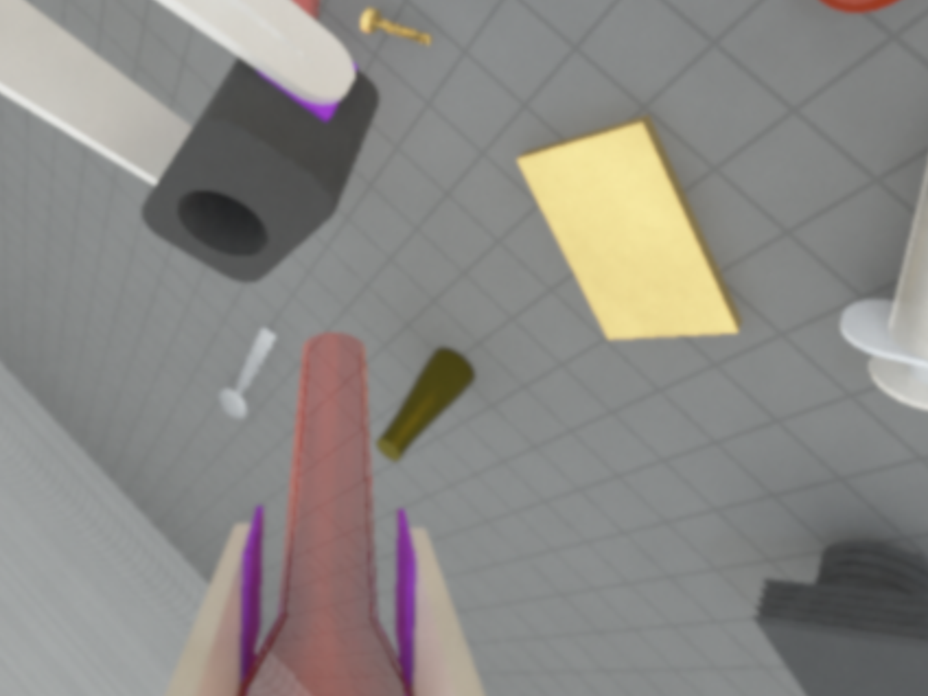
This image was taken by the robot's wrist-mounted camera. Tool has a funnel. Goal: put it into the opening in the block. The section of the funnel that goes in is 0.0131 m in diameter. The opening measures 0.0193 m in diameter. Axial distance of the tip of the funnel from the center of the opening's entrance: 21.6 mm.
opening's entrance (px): (222, 224)
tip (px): (334, 350)
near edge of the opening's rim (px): (230, 196)
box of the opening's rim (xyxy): [177, 190, 267, 256]
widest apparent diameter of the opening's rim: 98 px
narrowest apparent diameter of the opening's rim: 55 px
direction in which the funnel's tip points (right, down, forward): [0.02, -0.74, 0.68]
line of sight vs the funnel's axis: 57°
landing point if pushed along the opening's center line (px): (368, 253)

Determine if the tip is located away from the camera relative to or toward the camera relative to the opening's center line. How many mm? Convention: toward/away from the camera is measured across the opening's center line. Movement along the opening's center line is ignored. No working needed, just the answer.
10.8 mm toward

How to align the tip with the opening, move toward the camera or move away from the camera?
away

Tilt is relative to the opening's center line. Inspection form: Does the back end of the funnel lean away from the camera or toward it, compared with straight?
The back end leans 8° toward the camera.

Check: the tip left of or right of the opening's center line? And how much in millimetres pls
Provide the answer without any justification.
27.9 mm right

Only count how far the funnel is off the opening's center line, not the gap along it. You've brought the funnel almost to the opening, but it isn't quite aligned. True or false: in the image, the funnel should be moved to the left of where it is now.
True
